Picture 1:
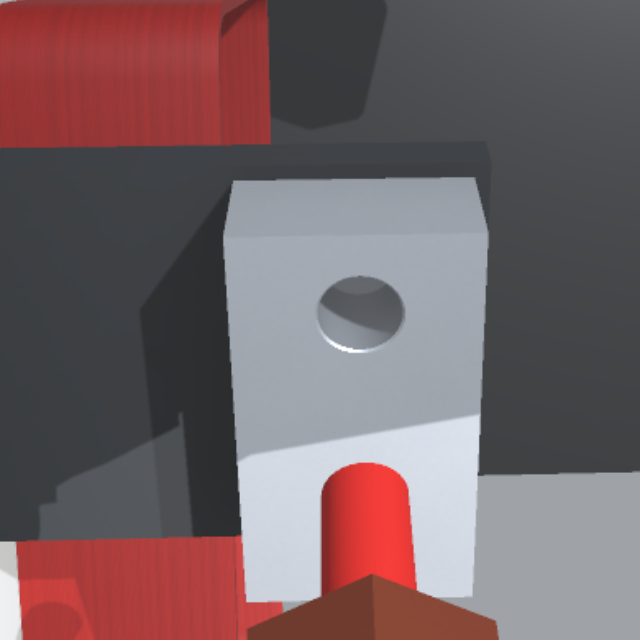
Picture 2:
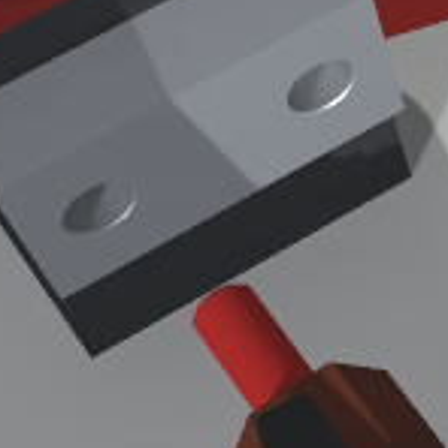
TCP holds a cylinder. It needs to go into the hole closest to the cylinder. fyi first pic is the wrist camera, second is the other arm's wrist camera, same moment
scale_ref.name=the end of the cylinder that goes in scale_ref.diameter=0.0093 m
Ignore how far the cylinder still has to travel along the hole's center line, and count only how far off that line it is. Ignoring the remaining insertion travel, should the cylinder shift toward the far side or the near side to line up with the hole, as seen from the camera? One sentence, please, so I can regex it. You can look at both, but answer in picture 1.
It should shift toward the near side.
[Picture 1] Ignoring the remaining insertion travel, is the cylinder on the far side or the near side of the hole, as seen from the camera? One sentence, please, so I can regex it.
It is on the far side.
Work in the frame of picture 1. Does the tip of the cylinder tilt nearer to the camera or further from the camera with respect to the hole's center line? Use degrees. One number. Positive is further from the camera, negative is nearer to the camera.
-3
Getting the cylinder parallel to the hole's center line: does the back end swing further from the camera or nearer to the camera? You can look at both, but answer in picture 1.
nearer
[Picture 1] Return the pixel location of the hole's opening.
(360, 315)
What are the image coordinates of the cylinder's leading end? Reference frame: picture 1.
(364, 490)
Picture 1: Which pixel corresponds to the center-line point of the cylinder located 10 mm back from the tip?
(367, 564)
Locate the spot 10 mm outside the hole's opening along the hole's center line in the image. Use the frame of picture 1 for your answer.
(361, 362)
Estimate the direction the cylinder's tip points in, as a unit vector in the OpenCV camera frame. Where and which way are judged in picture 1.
[-0.04, -0.47, 0.88]
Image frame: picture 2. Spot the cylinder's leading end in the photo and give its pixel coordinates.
(220, 304)
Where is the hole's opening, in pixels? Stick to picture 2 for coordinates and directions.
(99, 208)
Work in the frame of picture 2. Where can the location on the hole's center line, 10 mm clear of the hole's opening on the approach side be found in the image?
(131, 260)
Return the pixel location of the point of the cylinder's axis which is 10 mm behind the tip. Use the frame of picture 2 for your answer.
(258, 356)
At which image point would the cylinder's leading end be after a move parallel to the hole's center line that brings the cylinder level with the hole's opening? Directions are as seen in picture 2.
(145, 183)
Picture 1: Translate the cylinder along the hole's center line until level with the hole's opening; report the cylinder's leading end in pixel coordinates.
(360, 363)
